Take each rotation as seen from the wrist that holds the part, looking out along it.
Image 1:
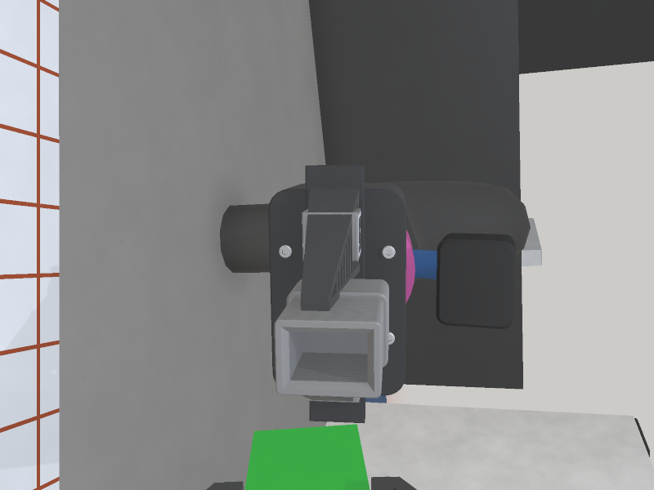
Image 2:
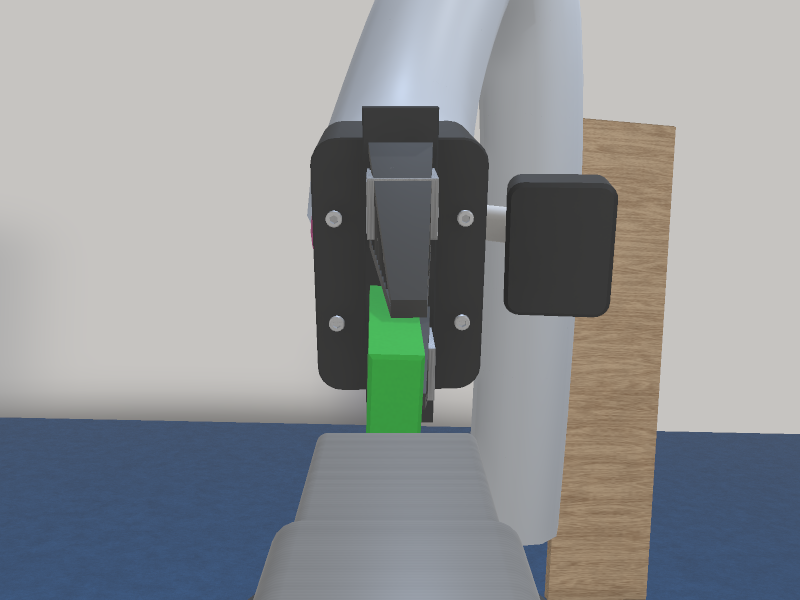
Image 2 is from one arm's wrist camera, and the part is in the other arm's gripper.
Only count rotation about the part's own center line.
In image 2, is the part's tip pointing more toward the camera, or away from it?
toward
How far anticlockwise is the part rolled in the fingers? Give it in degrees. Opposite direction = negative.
+2
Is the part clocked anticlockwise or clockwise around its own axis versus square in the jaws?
anticlockwise
